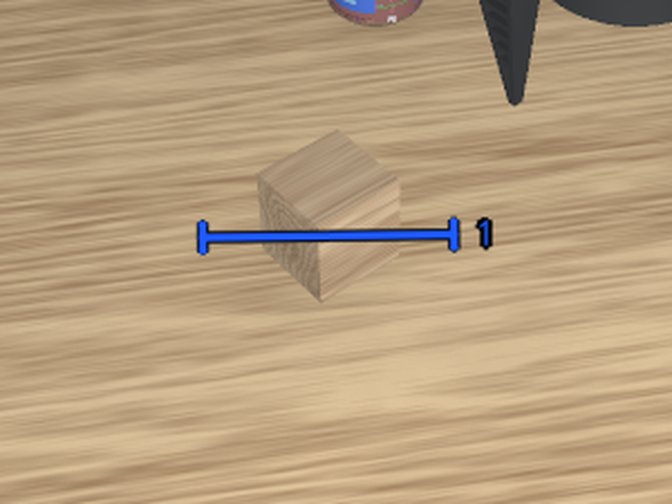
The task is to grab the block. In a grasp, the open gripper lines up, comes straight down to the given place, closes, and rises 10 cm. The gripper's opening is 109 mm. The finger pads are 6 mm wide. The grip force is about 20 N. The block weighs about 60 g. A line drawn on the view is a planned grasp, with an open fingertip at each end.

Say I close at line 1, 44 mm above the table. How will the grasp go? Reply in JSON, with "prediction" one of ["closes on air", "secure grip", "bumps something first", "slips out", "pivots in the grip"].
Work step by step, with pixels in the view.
Open fingertips: [202, 237] and [454, 234]
Way in: clear.
The fingers overlap it by 5 mm from their tips.
They meet a corner or a slope.
That's too steep for friction to hold.
Answer: {"prediction": "slips out"}
